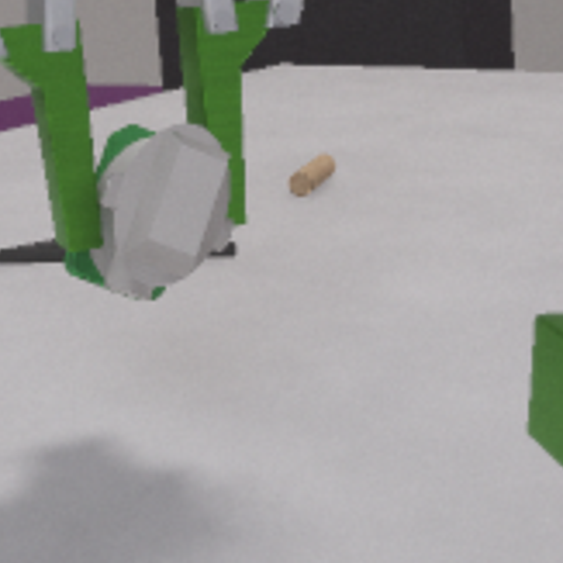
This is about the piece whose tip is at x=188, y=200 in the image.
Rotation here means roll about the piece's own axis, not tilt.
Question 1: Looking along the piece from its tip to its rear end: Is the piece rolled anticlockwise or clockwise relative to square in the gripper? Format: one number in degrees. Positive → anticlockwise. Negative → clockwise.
-29

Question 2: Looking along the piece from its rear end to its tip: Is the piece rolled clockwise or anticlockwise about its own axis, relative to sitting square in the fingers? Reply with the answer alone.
anticlockwise

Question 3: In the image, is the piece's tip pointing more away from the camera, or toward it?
toward

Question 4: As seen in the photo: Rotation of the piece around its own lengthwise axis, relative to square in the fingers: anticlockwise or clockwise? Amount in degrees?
clockwise, 29°

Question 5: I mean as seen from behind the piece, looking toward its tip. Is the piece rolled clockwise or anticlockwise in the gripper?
anticlockwise
